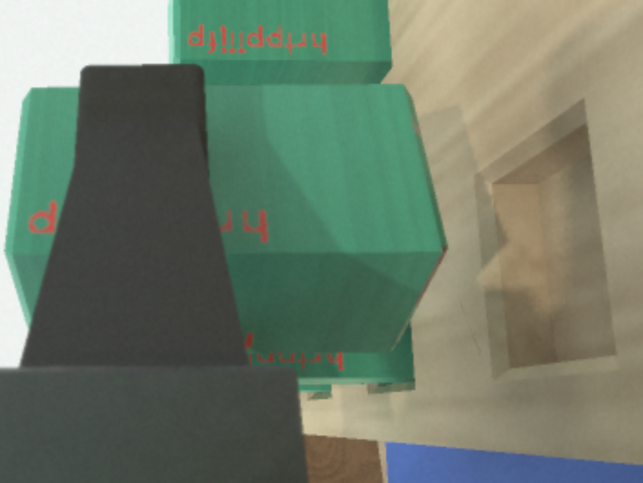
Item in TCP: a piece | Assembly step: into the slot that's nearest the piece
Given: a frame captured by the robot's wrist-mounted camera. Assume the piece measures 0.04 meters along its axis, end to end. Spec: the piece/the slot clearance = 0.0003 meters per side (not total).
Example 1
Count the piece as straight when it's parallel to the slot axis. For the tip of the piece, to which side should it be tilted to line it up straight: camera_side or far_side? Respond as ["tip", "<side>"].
["tip", "far_side"]

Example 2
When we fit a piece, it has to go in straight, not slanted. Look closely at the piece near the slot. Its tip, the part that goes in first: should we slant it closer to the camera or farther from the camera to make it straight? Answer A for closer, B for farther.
B

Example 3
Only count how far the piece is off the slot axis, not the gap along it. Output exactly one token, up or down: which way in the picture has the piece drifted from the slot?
up

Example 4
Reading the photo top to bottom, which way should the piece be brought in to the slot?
Toward the bottom

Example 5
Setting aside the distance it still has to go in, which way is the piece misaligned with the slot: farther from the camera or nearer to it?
Farther

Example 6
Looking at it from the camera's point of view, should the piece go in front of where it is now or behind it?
front
